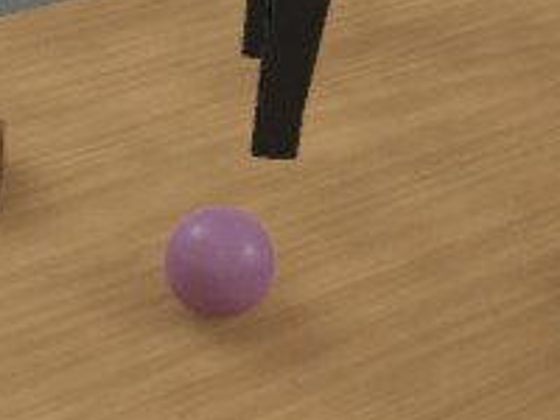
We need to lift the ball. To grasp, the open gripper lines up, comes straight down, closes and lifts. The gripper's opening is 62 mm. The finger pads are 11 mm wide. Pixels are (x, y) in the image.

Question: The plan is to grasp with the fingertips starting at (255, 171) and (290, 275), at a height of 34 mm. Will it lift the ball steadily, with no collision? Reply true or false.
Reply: false
